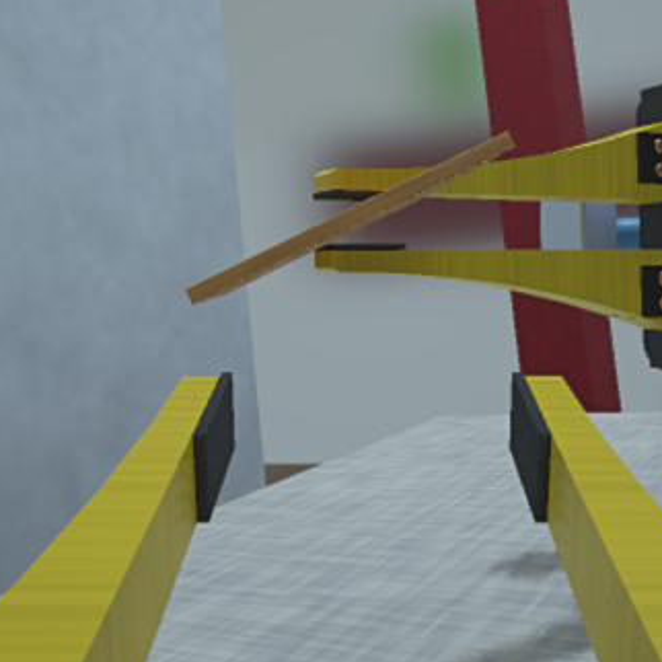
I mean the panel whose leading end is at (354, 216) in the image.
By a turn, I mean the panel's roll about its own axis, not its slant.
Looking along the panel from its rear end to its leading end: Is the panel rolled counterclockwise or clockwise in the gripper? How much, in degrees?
Clockwise, 26°
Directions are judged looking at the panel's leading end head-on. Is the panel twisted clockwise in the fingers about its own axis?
No
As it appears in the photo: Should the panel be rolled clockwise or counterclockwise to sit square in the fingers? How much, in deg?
Clockwise, 26°
